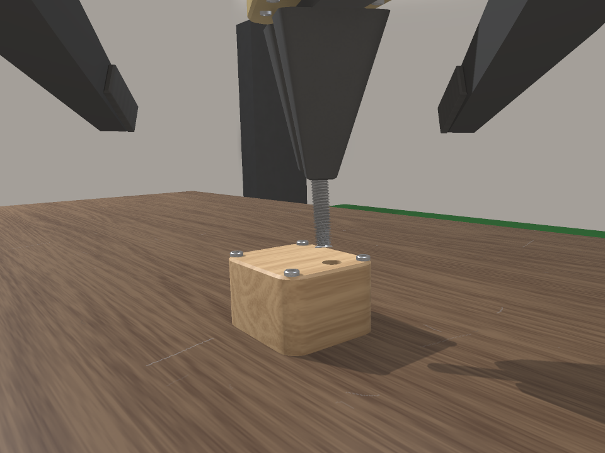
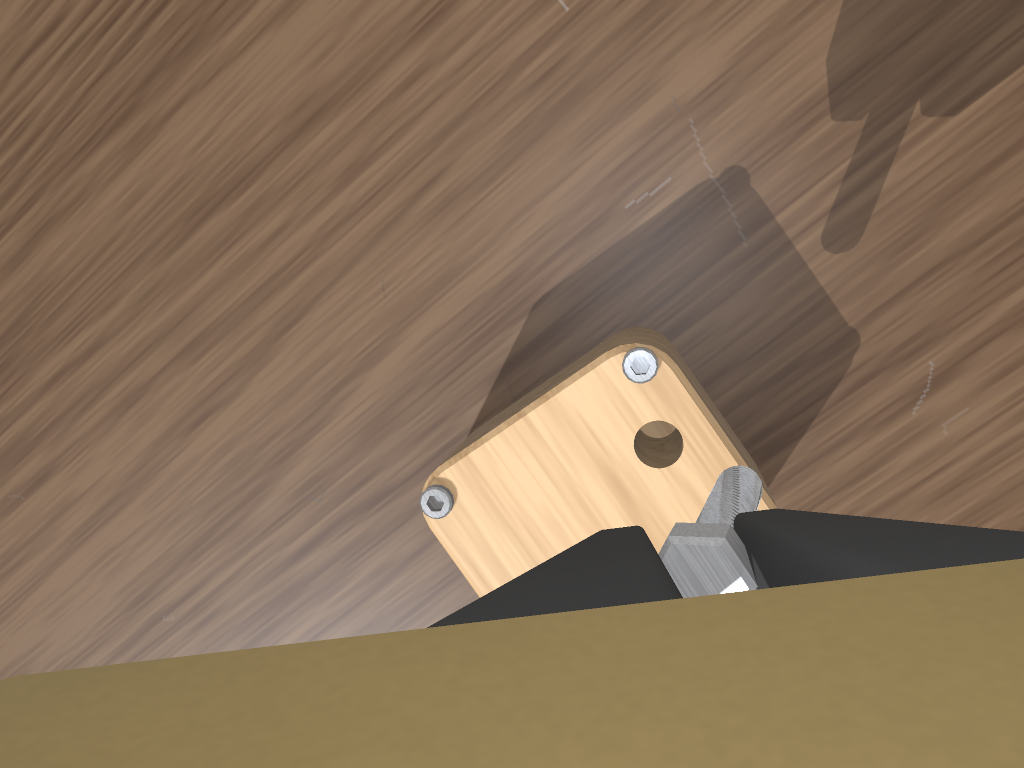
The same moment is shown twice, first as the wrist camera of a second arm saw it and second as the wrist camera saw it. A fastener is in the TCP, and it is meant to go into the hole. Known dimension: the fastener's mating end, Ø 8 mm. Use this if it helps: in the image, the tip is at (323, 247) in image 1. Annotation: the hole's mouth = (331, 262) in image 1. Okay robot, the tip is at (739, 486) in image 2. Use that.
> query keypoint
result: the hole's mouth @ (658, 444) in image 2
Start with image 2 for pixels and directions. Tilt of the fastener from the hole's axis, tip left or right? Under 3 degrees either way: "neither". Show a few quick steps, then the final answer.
Tip at (739, 486)
30 mm back along its center line: (713, 549)
If it were straight, that would be at (763, 547)
The difference has a component of 48.8 px left
At about 7.35 px/mm, that's 48.8 / 7.35 = 6.6 mm
Its tail end leans asin(6.6 / 30) = 13° that way, so its tip points right
Final answer: right
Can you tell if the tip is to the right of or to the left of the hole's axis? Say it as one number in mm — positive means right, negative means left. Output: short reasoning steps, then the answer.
Tip at (739, 486), hole at (658, 444)
Gap along the axis ≈ 10.3 mm
Pushed straight in, it lands at (734, 470)
Its miss has a component of 76.6 px right
Scale that way ≈ 5.41 px/mm
Offset = 76.6 / 5.41 = 14.2 mm
Final answer: 14.2
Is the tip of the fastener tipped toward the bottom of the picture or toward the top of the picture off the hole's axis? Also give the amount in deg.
2 degrees up
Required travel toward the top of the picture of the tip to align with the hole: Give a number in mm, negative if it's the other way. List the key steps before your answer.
Tip at (739, 486), hole at (658, 444)
Gap along the axis ≈ 10.3 mm
Pushed straight in, it lands at (734, 470)
Its miss has a component of 23.0 px toward the bottom of the picture
Scale that way ≈ 5.13 px/mm
Offset = 23.0 / 5.13 = 4.5 mm
Final answer: 4.5
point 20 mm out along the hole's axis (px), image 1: (331, 220)
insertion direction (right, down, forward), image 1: [0.02, 0.99, 0.16]
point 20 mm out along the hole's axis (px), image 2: (659, 472)
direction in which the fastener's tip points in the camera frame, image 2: [0.38, -0.18, 0.91]
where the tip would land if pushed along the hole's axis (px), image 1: (324, 270)
